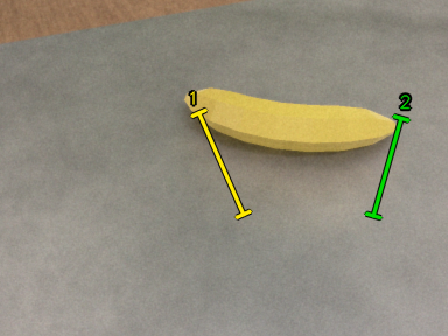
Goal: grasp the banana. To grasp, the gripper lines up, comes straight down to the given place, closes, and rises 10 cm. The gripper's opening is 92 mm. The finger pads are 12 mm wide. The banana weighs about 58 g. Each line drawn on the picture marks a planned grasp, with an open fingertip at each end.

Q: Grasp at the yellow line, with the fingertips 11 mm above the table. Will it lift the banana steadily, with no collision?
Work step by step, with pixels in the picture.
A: Open fingertips: [199, 113] and [243, 214]
Way in: a finger hits the banana at [206, 97].
Answer: No.
